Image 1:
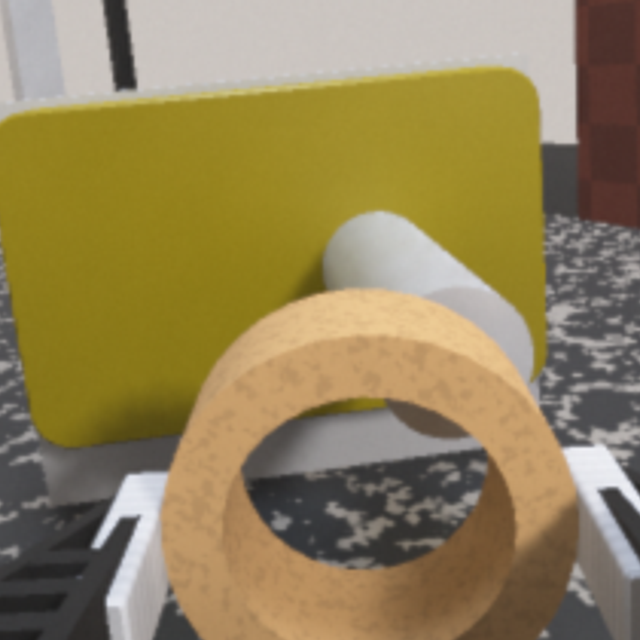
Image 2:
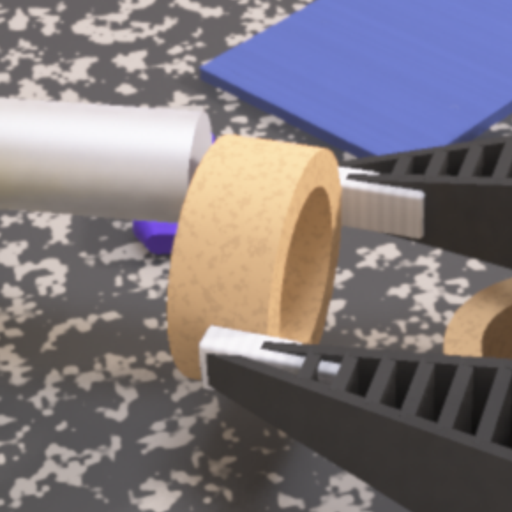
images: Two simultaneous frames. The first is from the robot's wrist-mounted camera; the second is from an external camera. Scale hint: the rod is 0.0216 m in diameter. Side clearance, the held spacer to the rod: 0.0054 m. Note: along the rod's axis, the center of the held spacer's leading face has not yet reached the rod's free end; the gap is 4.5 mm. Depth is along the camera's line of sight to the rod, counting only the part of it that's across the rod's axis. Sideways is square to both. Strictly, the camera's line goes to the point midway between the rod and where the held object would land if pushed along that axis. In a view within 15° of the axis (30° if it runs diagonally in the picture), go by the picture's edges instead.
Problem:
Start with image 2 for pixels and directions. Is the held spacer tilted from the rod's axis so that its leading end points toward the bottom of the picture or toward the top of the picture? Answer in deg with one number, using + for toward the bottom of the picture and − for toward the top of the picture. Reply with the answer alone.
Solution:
-5

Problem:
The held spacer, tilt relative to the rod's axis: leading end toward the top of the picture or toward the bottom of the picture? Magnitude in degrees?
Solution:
Up, 5°

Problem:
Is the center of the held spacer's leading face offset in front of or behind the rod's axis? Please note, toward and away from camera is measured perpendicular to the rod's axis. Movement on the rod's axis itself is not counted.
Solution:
In front

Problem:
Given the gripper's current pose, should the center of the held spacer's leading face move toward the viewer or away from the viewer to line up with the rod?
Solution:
Away

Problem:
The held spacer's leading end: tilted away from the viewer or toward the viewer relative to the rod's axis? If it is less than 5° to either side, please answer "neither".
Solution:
Away

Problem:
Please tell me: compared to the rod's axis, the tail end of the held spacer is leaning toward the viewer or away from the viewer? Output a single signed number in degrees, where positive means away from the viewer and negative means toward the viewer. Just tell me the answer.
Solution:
-7

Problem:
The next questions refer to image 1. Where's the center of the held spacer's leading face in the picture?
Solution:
(363, 459)

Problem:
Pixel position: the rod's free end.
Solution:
(456, 364)

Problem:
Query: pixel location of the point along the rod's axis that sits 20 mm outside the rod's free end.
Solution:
(504, 424)

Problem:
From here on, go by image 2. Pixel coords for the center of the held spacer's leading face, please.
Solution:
(210, 256)

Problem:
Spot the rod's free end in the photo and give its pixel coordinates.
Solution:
(200, 168)

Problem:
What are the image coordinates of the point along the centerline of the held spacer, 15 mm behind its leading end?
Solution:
(287, 269)

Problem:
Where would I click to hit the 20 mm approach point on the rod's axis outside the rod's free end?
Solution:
(304, 176)

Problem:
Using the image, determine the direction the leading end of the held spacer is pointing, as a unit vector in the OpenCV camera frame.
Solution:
[-0.93, -0.15, 0.34]

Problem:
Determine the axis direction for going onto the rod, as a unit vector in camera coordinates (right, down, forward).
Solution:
[-0.97, -0.08, 0.23]

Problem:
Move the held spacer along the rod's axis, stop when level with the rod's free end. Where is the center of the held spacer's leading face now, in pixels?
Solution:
(187, 254)

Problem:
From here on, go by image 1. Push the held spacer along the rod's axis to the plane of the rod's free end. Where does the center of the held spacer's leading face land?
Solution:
(357, 444)

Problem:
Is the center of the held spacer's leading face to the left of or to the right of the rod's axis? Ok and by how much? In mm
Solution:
Left, 16.9 mm

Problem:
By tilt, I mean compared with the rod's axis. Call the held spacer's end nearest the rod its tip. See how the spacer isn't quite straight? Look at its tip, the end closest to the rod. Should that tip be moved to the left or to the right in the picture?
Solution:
Left

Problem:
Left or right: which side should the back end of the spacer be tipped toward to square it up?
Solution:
Right
